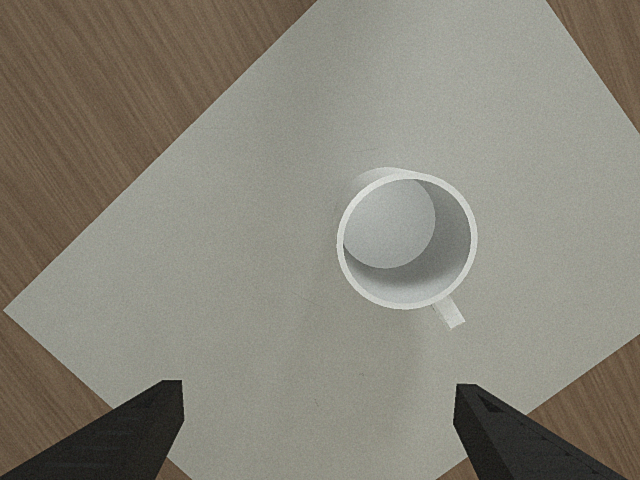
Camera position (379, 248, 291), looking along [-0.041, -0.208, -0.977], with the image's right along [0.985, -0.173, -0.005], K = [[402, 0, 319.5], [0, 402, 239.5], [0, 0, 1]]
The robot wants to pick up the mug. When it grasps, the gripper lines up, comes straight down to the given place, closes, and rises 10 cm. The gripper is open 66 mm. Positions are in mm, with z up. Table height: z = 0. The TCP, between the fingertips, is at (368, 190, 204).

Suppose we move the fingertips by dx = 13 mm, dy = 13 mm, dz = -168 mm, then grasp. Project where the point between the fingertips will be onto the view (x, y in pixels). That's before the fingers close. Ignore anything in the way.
(336, 222)

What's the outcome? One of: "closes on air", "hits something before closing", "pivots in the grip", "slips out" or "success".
success

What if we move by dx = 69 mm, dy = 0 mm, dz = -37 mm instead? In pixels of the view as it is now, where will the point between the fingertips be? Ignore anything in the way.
(527, 301)

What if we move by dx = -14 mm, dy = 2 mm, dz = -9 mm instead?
(266, 381)

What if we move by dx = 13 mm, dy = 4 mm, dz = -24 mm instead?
(358, 334)

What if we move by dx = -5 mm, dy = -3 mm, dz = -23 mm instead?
(305, 368)
